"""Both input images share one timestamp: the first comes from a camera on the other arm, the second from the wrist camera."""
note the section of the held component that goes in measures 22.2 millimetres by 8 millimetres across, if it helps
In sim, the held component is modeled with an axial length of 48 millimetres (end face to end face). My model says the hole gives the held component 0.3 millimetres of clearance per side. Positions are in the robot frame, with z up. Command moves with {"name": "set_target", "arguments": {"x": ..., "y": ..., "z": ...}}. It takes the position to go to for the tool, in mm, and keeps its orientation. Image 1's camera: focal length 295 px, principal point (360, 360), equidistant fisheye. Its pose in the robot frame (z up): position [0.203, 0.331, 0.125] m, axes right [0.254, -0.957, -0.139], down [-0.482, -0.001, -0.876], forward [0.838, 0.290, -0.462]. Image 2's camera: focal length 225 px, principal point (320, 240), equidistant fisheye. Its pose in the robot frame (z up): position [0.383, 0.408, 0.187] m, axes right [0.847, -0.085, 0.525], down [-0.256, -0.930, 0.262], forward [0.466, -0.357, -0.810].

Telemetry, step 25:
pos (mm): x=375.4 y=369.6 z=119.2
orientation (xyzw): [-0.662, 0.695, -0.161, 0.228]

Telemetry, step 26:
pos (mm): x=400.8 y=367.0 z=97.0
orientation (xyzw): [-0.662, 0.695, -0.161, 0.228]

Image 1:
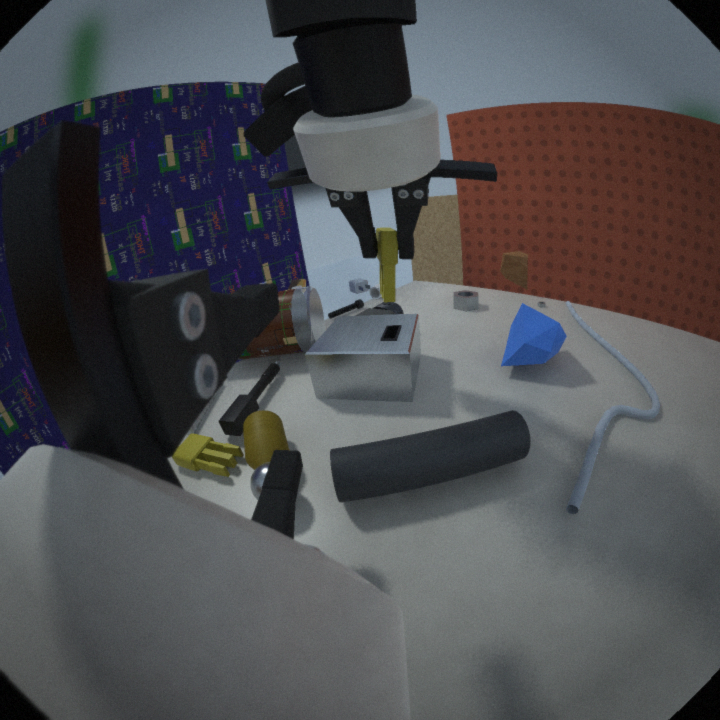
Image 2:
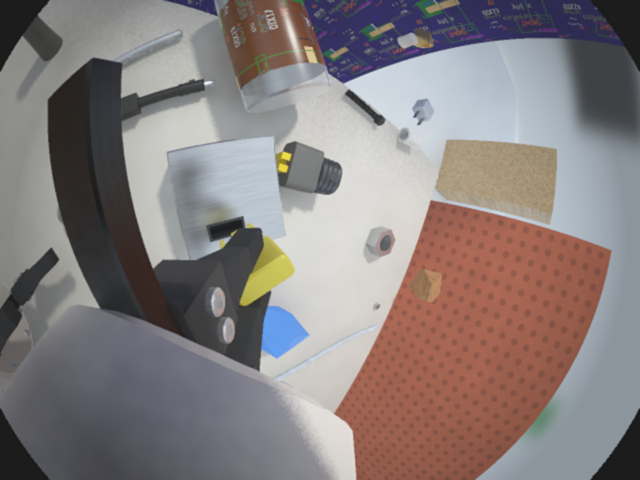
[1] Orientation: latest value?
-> [-0.662, 0.695, -0.161, 0.228]
